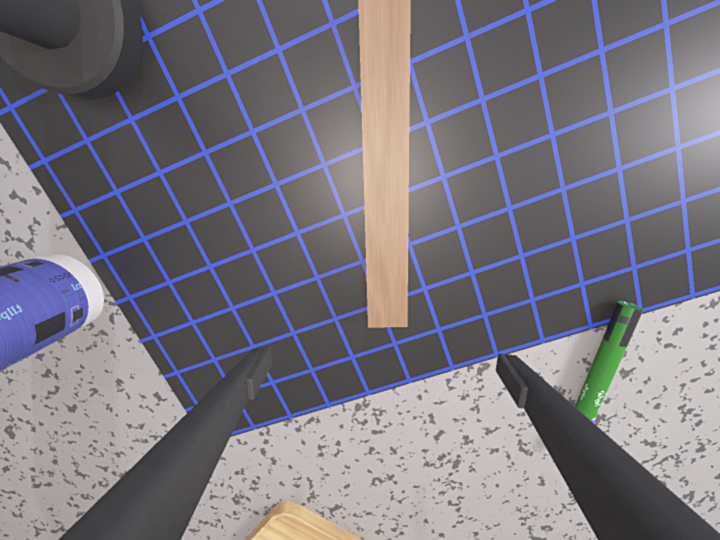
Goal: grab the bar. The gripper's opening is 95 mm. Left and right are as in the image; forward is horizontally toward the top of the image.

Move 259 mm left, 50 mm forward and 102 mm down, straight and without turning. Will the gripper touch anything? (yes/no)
no
